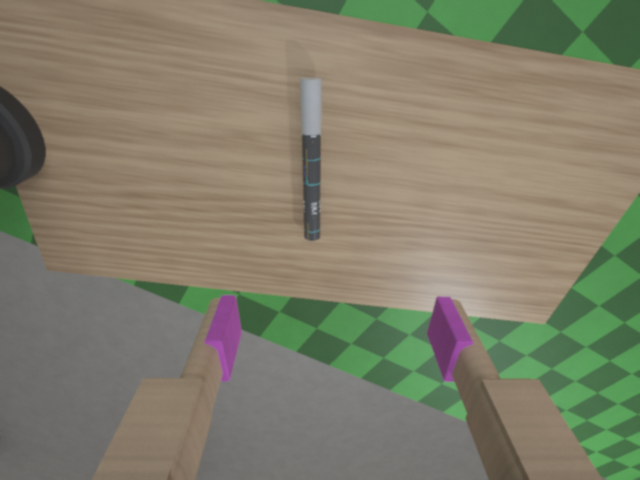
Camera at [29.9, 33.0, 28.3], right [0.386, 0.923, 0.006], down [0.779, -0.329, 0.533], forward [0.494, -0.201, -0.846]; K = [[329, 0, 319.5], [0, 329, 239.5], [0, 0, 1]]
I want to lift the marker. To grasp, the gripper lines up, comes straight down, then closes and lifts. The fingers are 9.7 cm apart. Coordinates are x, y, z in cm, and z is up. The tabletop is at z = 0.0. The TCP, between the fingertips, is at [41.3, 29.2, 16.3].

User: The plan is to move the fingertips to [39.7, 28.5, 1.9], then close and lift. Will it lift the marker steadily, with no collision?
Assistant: No.
